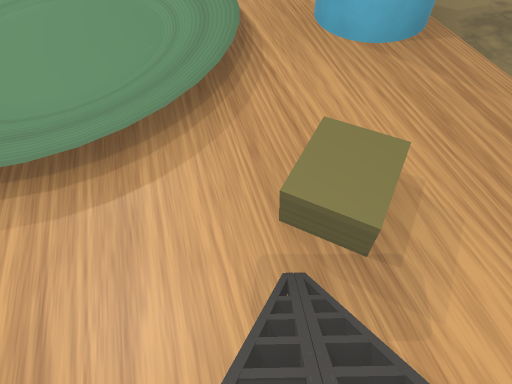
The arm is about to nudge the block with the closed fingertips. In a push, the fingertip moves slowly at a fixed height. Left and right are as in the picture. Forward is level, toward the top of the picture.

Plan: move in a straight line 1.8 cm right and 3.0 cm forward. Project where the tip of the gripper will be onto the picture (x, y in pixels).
[330, 212]

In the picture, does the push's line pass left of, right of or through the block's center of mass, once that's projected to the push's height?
Through it

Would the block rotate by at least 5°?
No.
